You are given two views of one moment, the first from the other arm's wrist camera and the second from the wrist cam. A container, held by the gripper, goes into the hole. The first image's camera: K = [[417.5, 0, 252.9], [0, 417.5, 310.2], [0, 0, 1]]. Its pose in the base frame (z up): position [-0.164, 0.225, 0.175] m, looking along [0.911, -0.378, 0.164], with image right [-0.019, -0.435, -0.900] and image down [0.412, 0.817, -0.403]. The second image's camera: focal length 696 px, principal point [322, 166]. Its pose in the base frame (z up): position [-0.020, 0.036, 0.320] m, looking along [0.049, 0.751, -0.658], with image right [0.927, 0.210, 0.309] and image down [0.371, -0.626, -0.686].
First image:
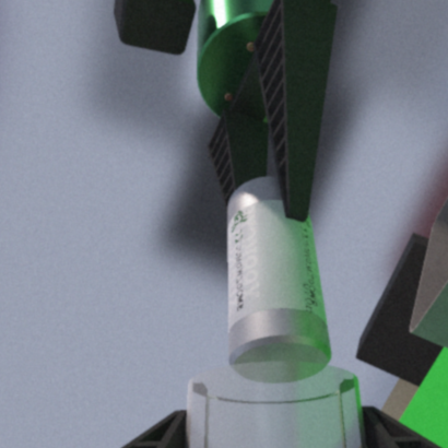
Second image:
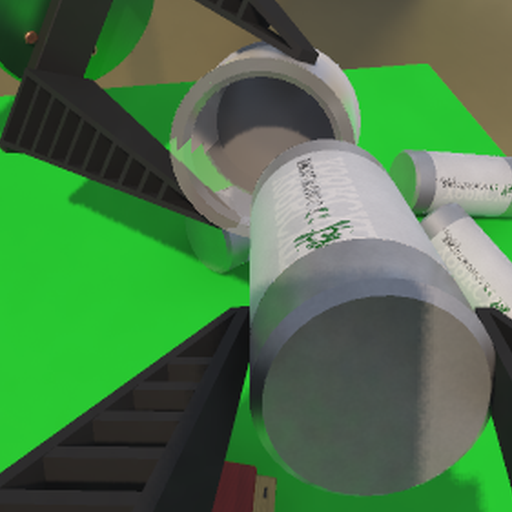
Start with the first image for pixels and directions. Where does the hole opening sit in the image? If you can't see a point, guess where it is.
[272, 386]
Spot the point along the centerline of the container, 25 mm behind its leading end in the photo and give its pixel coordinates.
[276, 311]
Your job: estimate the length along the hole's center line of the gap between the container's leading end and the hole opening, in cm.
1.4
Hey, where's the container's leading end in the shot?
[280, 364]
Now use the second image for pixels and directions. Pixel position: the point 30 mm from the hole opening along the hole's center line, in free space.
[246, 178]
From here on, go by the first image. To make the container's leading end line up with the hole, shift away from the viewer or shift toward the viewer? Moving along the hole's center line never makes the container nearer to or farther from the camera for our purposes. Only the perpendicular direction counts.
toward
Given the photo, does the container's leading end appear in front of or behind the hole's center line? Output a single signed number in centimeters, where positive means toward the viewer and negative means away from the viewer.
-2.3
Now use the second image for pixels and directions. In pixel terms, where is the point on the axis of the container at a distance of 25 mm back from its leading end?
[333, 243]
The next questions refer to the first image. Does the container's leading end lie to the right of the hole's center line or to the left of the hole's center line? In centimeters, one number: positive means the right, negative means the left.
+0.3
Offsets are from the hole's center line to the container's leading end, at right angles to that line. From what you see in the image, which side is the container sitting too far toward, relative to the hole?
The right
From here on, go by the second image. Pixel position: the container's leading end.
[323, 208]
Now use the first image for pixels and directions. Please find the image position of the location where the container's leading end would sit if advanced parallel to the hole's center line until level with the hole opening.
[281, 400]
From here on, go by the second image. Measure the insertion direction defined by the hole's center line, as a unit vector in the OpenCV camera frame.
[0.05, -0.25, 0.97]
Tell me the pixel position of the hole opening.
[262, 151]
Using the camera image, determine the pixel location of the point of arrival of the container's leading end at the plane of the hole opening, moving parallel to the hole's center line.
[325, 193]
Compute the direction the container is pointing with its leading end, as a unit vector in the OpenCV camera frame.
[-0.10, -0.29, 0.95]
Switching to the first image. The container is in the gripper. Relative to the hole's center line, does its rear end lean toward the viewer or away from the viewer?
away
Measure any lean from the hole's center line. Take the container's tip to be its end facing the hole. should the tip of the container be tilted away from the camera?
yes
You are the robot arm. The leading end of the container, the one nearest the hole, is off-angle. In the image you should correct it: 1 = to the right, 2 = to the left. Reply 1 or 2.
2
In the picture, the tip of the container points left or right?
right
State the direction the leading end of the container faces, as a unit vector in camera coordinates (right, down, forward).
[0.04, 0.84, -0.54]
